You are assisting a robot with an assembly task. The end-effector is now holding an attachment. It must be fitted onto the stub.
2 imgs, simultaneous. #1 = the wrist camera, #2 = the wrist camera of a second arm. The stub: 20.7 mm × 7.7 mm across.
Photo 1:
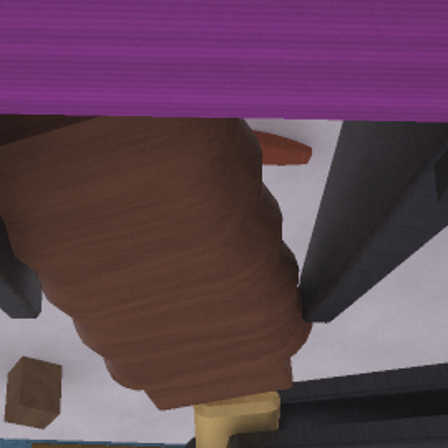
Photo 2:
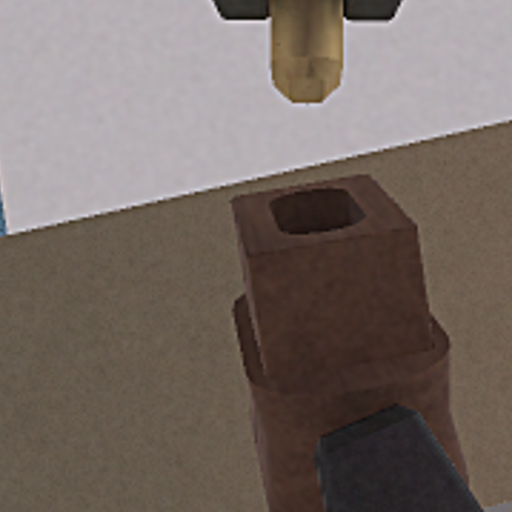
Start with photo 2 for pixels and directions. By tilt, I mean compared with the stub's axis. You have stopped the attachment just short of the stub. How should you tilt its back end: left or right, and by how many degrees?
Left, 9°
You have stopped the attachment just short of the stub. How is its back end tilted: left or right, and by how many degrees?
Right, 9°
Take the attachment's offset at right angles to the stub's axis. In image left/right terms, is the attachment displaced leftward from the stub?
No
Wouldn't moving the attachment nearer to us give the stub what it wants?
Yes
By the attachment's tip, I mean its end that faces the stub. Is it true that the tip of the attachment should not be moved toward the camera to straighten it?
Yes
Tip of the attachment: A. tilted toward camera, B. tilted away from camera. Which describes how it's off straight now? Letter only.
A
